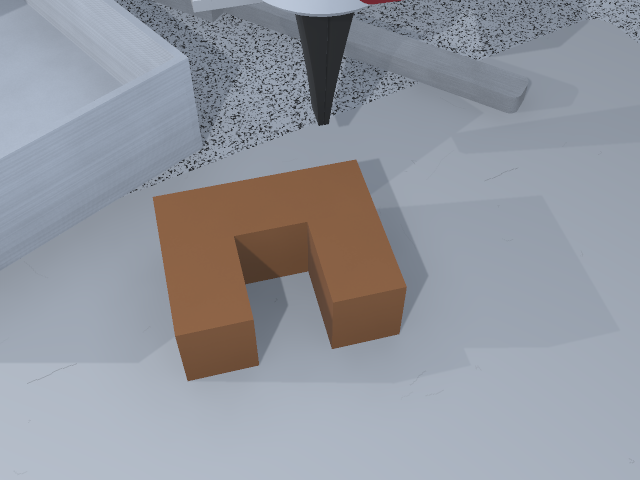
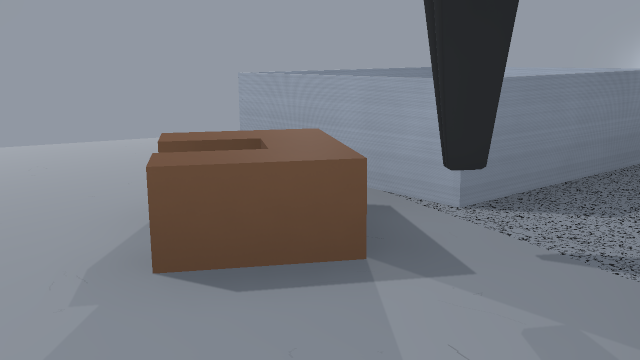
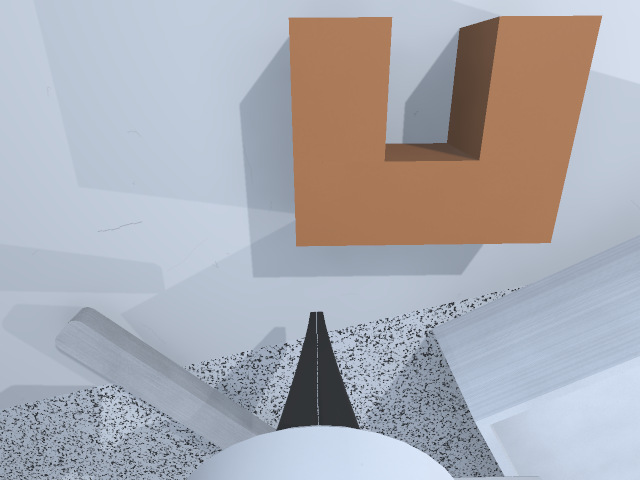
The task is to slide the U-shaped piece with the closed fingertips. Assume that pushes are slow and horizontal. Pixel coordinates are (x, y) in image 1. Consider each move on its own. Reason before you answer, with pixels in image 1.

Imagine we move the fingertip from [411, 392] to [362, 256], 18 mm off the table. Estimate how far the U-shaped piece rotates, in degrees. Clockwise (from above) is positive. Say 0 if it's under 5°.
Center of mass: [273, 258]
Looking along the push, its line passes 37 mm right of the center of mass.
Pushing on the right turns it counterclockwise.
Answer: -26

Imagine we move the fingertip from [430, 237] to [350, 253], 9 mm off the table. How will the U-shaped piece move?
Center of mass: [273, 258]
Looking along the push, its line passes 1 mm right of the center of mass.
That leaves almost no lever to turn it.
Answer: It slides along with almost no turn.

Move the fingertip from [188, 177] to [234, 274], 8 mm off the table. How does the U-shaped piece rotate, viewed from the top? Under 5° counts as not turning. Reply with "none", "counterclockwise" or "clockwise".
Center of mass: [273, 258]
Looking along the push, its line passes 17 mm right of the center of mass.
Pushing on the right turns it counterclockwise.
Answer: counterclockwise

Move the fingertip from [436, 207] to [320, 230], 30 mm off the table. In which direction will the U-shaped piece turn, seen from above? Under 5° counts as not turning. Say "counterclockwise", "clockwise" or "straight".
Center of mass: [273, 258]
The line of the push goes through the center of mass.
That leaves almost no lever to turn it.
Answer: straight

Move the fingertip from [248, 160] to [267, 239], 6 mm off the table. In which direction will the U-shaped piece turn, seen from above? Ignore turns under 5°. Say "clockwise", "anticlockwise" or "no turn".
Center of mass: [273, 258]
The line of the push goes through the center of mass.
That leaves almost no lever to turn it.
Answer: no turn

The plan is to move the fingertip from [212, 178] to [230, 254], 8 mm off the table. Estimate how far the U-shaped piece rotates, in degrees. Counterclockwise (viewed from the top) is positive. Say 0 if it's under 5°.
Center of mass: [273, 258]
Looking along the push, its line passes 17 mm right of the center of mass.
Pushing on the right turns it counterclockwise.
Answer: 16
